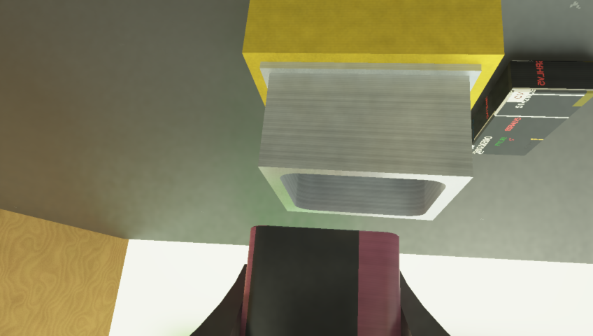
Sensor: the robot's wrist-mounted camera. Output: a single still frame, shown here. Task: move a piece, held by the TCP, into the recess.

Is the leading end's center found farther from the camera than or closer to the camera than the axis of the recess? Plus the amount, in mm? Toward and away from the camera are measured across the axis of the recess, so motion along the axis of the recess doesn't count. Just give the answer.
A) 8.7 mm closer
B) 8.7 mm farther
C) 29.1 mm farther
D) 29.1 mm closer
B
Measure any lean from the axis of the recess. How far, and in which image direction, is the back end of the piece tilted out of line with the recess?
2° to the right
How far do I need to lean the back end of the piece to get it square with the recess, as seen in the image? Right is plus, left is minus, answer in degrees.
-2°
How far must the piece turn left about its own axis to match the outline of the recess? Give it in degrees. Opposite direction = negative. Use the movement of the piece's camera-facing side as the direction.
4
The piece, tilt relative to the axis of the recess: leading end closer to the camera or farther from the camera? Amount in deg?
Farther, 3°
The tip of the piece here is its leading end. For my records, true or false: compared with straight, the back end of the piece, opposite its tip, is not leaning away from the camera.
True
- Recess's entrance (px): [359, 197]
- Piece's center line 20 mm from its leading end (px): [320, 318]
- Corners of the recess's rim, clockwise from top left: [276, 172], [451, 181], [422, 217], [296, 209]
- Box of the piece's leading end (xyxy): [247, 224, 402, 257]
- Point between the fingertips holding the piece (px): [320, 283]
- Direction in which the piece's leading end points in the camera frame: [0.07, -0.93, 0.35]
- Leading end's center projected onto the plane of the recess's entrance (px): [326, 203]
